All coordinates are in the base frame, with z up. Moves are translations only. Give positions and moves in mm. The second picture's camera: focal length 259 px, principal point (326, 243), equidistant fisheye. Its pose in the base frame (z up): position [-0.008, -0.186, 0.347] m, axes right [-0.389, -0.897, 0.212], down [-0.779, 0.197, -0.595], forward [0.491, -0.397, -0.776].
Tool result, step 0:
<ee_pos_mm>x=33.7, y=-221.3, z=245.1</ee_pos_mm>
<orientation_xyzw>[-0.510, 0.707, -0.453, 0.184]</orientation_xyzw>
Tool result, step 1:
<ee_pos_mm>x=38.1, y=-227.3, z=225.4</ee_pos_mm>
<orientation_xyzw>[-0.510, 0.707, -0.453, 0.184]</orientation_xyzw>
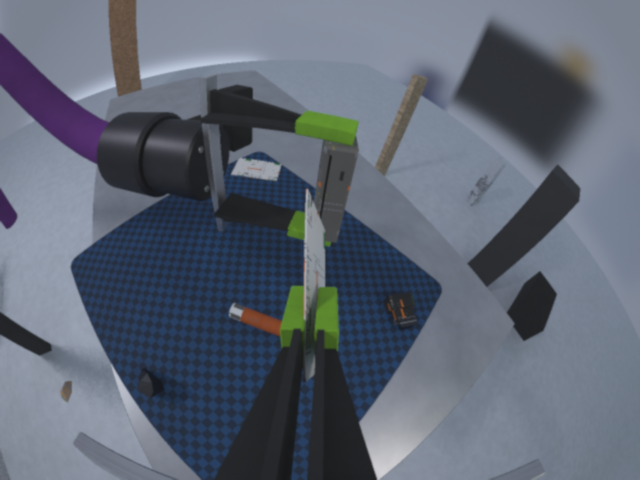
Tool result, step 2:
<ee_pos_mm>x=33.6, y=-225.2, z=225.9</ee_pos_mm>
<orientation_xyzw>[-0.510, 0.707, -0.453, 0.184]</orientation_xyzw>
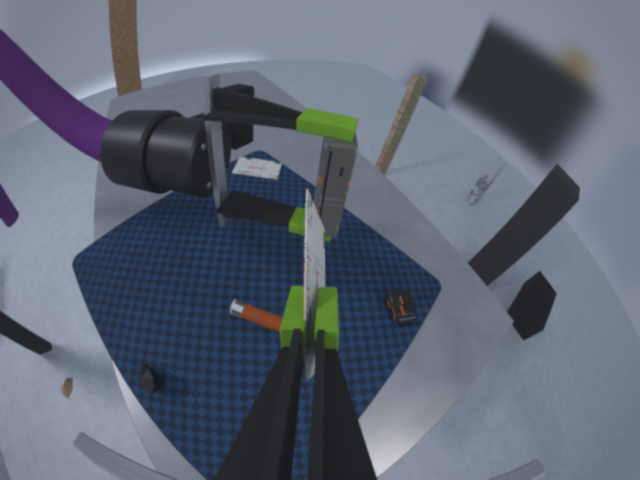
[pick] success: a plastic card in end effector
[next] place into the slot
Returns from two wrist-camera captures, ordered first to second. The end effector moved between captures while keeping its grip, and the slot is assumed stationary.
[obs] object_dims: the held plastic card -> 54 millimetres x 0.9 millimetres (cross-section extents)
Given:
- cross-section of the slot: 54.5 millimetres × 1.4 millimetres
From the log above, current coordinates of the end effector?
x=33.6, y=-225.2, z=225.9

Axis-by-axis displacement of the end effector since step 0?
x=-0.1, y=-3.9, z=-19.2

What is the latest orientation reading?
[-0.510, 0.707, -0.453, 0.184]
